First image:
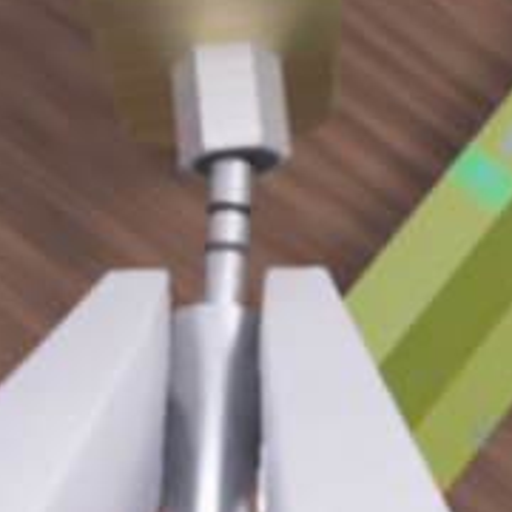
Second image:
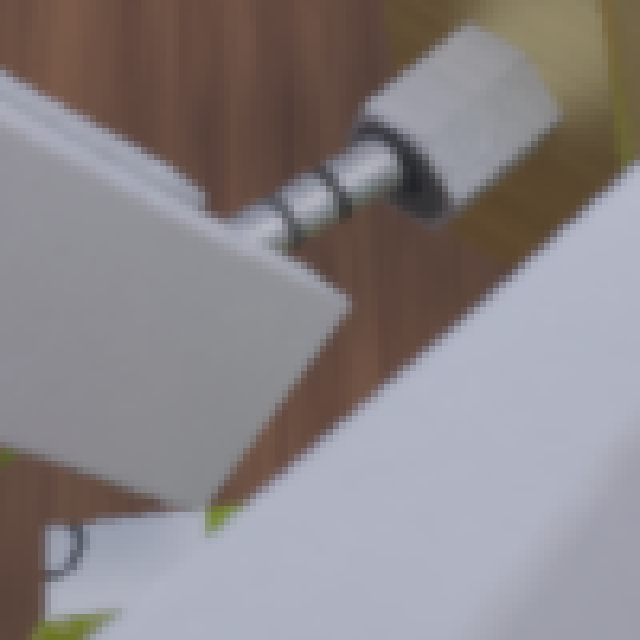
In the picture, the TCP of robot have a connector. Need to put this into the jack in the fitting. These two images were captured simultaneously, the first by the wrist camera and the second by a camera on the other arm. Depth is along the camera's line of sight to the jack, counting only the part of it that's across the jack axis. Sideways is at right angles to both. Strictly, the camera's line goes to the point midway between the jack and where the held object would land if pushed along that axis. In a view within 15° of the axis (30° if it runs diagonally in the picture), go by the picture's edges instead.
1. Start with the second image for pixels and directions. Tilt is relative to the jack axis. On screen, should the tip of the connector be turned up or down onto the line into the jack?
up
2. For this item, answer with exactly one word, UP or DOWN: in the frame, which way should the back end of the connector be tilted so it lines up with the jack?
DOWN
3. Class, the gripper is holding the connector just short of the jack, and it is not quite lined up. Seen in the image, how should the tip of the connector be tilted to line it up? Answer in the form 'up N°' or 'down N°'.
up 8°
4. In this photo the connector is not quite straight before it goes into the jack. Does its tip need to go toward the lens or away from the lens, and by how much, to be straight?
Away from the lens, 4°
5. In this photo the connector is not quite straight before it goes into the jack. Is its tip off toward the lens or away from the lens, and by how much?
Toward the lens, 4°
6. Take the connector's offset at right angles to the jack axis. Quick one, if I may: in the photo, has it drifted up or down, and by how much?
Up, 1 mm
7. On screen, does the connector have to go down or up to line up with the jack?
Down
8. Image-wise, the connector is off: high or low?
High
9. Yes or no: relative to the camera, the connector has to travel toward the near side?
No
